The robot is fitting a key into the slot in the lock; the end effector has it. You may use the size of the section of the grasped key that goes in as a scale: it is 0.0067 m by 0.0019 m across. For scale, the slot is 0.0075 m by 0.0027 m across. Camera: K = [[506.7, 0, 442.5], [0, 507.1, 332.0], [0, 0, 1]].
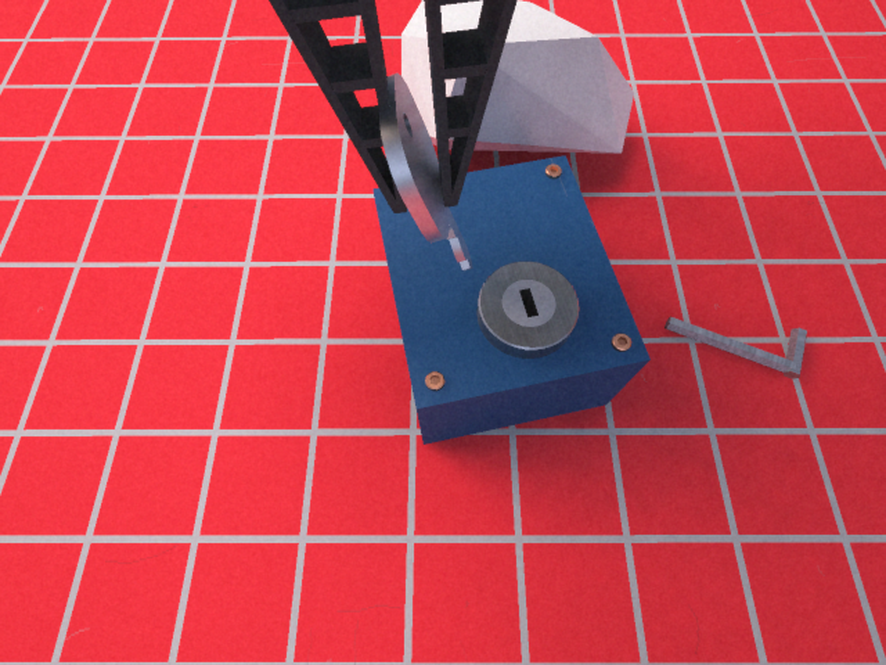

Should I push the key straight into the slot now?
Not yet. Tilt the key's top 18 degrees to the right, pivoting on its lower end. Twist it 6 degrees anticlockwise, as seen from its top. Shift the key 16 mm to the right and 5 mm toward the viewer. Then push it straight in.
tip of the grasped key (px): (468, 266)
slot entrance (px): (528, 302)
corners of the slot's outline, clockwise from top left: (519, 290), (529, 288), (538, 315), (527, 317)
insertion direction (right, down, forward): [0.01, 0.42, 0.91]
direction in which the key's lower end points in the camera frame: [0.32, 0.45, 0.84]
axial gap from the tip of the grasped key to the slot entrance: 4 mm
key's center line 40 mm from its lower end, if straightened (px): (477, 137)
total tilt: 18 degrees
